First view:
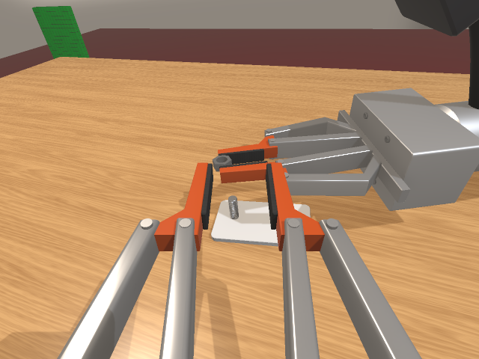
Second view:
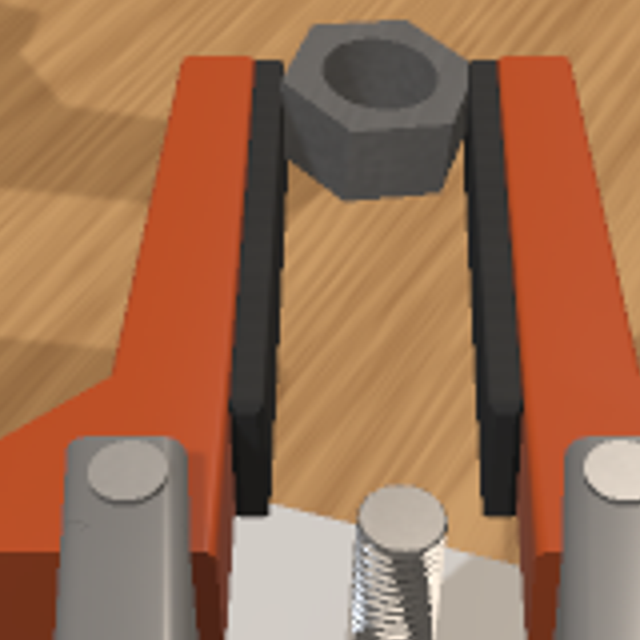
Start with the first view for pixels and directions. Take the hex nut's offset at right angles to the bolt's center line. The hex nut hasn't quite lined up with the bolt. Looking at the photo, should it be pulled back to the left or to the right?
It should be pulled back to the right.
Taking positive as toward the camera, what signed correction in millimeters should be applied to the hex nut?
-4.9 mm
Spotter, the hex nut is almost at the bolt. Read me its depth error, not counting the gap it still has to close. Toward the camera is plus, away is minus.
+4.9 mm
